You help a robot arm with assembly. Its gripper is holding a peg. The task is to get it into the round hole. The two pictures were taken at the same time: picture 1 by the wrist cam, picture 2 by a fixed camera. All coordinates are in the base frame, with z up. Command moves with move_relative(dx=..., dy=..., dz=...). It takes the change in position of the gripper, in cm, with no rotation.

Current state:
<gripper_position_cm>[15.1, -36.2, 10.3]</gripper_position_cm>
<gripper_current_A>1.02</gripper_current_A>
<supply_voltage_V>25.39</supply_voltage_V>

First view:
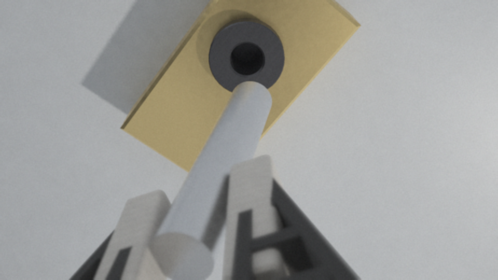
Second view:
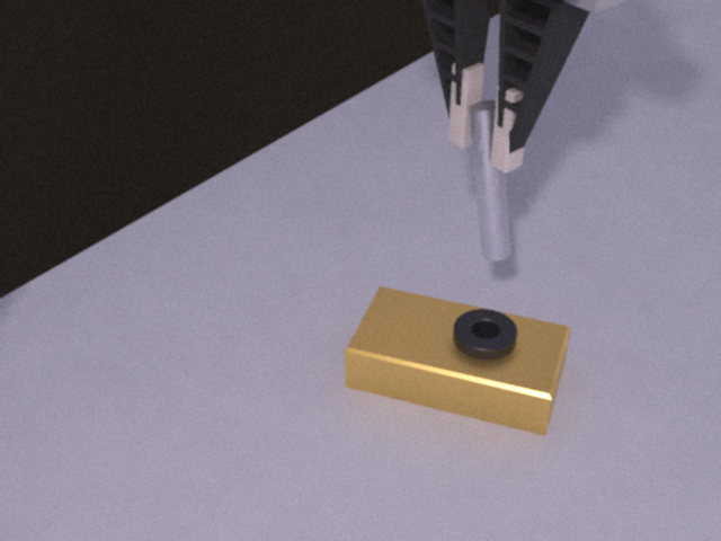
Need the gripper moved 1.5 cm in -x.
move_relative(dx=-1.5, dy=0.0, dz=0.0)

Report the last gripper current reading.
1.02 A

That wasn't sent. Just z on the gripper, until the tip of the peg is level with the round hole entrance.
move_relative(dx=0.0, dy=0.0, dz=-3.8)
